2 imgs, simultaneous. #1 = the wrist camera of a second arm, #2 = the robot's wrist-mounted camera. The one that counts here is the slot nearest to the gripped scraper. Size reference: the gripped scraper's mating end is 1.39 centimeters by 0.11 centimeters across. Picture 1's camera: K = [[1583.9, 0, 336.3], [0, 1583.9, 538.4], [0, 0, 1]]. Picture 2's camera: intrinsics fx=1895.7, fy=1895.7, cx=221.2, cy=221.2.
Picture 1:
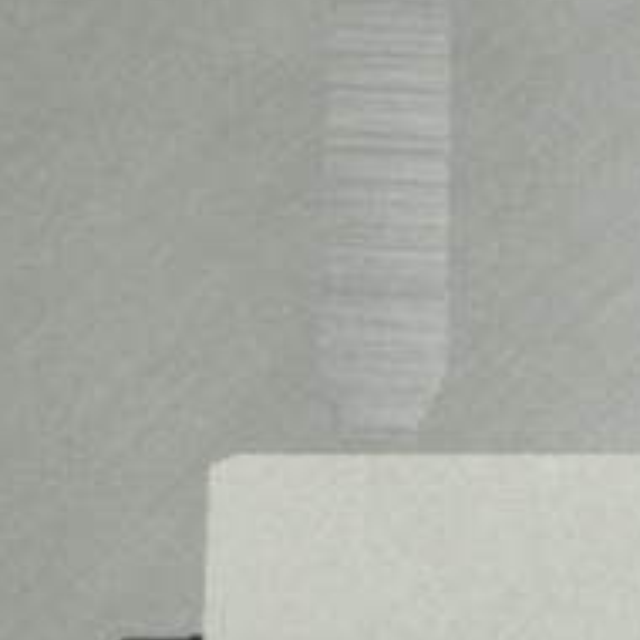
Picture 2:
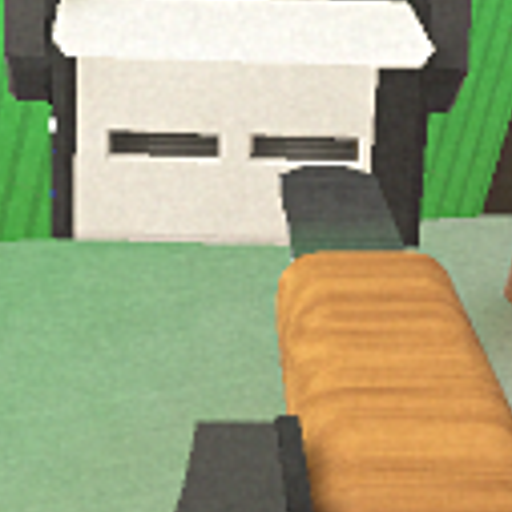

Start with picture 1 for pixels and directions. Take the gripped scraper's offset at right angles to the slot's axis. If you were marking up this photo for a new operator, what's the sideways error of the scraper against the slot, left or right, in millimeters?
Left, 2 mm
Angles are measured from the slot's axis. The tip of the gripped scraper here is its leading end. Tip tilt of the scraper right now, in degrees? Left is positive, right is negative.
+2°
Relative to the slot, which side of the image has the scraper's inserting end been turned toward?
Left
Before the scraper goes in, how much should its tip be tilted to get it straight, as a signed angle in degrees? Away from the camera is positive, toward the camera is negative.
-6°
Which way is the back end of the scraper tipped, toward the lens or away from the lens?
Toward the lens
